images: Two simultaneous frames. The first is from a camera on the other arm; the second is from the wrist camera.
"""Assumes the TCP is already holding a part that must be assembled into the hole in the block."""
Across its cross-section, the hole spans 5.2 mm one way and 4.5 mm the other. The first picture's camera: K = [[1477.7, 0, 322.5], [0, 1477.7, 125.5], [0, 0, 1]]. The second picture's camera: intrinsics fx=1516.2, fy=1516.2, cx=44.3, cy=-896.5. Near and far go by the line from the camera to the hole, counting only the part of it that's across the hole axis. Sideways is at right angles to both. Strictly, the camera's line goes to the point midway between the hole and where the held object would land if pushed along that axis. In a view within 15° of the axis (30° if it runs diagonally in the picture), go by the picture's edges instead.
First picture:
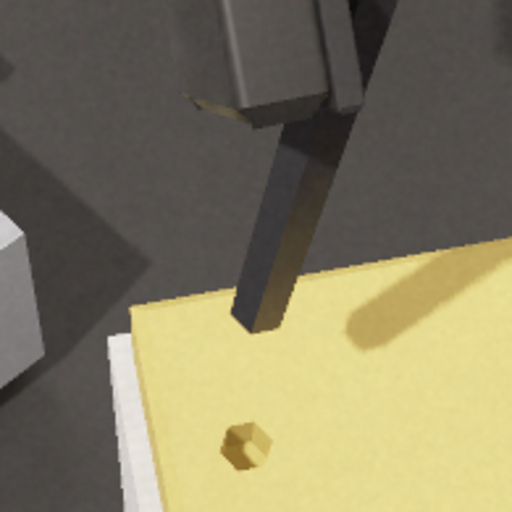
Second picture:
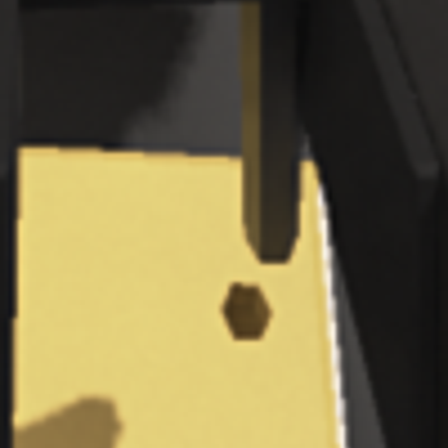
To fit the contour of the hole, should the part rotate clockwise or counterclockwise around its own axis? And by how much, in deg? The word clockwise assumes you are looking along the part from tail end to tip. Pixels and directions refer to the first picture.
clockwise, 3°

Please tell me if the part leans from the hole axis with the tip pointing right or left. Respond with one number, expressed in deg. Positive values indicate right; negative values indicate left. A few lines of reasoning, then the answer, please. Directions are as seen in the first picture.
Tip at (257, 309)
30 mm back along its center line: (323, 106)
If it were straight, that would be at (285, 111)
The difference has a component of 37.0 px right
At about 16.0 px/mm, that's 37.0 / 16.0 = 2.3 mm
Its tail end leans asin(2.3 / 30) = 4° that way, so its tip points left
Answer: -4

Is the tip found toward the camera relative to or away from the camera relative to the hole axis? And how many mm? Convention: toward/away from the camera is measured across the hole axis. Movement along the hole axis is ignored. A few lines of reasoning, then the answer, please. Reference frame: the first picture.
The first picture: tip at (257, 309), hole at (246, 446)
The second picture: tip at (271, 236), hole at (246, 311)
Let g be the gap along the axis, d the offset away from the first picture's camera, and s the offset to the right in the first picture
s ≈ -0.7 mm
In the first picture it looks 10.6 mm out along the axis: 0.33 g + 0.94 d + 0.01 s = 10.6
In the second picture it looks 5.6 mm out along the axis: 0.29 g - 0.96 d + 0.03 s = 5.6
Solving: g = 26.2 mm, d = 2.1 mm
Answer: away, 2.1 mm

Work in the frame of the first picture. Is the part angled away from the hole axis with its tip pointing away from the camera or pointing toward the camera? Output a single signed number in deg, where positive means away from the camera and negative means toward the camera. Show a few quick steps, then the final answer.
Tip at (257, 309)
30 mm back along its center line: (323, 106)
If it were straight, that would be at (285, 111)
The difference has a component of 11.0 px away from the camera
At about 13.53 px/mm, that's 11.0 / 13.53 = 0.8 mm
Its tail end leans asin(0.8 / 30) = 2° that way, so its tip points toward the camera
Answer: -2

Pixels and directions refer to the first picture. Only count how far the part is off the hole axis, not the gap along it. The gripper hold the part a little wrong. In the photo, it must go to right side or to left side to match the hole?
Right side

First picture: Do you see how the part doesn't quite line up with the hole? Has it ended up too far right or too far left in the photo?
It's ended up too far left.
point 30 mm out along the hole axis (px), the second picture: (273, 190)
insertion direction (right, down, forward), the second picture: [0.00, 0.81, 0.59]
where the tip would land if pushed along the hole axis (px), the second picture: (247, 339)
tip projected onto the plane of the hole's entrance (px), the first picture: (241, 424)

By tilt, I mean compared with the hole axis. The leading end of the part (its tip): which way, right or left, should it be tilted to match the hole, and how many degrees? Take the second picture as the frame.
Left, 4°

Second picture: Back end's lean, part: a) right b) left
b
